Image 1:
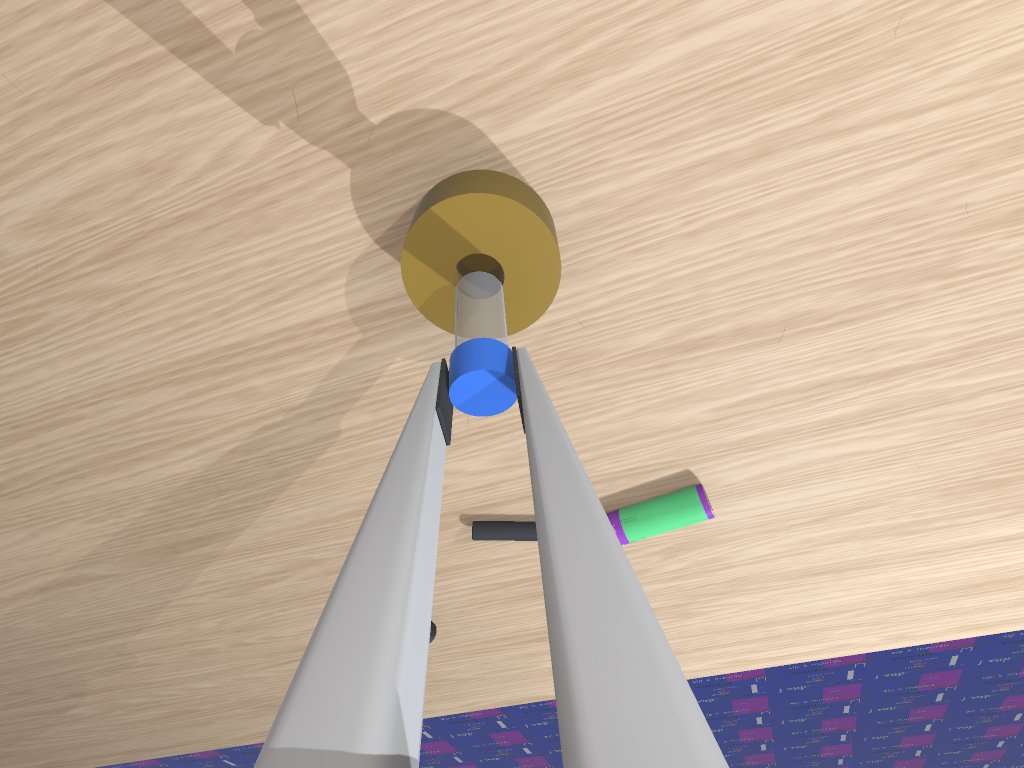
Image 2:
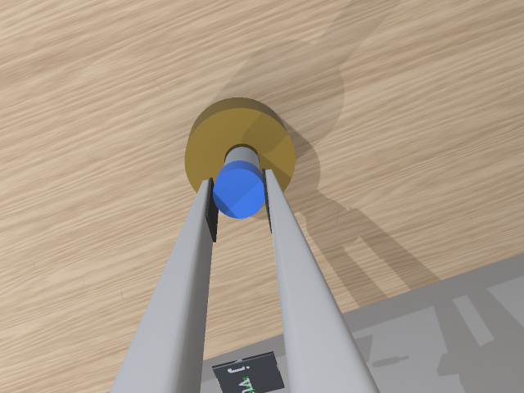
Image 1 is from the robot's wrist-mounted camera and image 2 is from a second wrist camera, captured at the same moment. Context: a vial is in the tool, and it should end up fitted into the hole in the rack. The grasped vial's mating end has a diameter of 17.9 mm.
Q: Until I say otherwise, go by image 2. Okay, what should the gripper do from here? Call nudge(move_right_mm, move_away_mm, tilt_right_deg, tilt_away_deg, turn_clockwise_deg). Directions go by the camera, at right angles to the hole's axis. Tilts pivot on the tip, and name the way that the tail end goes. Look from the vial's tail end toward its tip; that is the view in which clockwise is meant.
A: nudge(0.1, 1.5, 3, 8, 0)
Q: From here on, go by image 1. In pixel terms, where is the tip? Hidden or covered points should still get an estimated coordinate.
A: (479, 289)
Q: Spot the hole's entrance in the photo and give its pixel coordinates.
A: (479, 276)
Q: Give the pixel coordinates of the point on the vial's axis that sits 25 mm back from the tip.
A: (481, 333)
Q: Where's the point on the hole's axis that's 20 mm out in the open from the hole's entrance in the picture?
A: (476, 303)
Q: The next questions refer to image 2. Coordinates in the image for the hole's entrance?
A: (242, 160)
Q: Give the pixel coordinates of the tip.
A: (242, 163)
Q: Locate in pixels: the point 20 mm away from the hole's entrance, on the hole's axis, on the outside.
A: (243, 174)
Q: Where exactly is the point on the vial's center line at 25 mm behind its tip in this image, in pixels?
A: (240, 175)
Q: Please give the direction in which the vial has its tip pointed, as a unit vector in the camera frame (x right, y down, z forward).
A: [-0.02, -0.32, 0.95]
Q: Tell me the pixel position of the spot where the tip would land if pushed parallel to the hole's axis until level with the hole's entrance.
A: (241, 158)
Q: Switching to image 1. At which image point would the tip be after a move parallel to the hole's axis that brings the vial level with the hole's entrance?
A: (480, 280)
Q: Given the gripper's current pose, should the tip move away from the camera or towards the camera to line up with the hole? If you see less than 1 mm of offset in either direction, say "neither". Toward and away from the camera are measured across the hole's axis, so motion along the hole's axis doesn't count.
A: Towards
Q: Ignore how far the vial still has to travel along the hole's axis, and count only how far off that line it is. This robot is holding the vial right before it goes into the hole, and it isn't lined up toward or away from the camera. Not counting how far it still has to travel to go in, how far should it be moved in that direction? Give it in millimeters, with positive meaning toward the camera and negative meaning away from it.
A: +1.4 mm
